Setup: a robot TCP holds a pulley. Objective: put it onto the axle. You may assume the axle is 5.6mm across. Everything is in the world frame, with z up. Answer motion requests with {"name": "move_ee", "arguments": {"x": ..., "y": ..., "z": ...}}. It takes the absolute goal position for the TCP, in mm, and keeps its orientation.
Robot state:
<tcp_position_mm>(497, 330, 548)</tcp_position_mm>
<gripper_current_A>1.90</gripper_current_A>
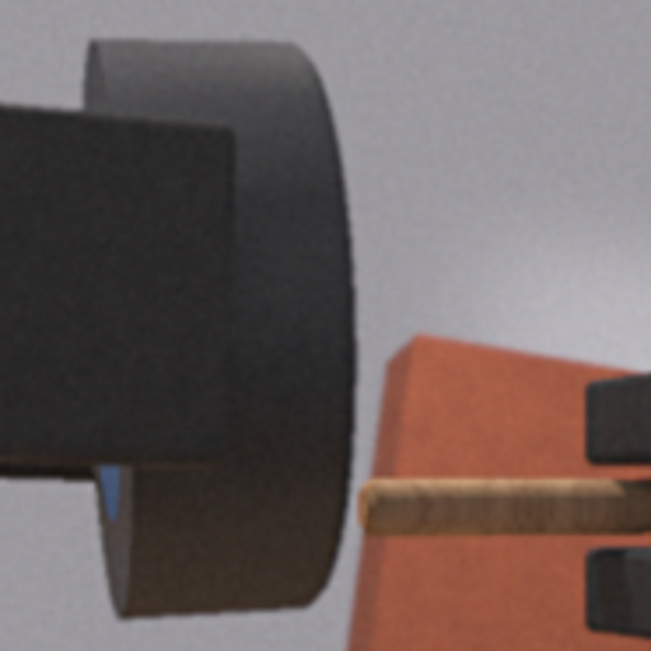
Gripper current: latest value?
1.90 A
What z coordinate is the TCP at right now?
548
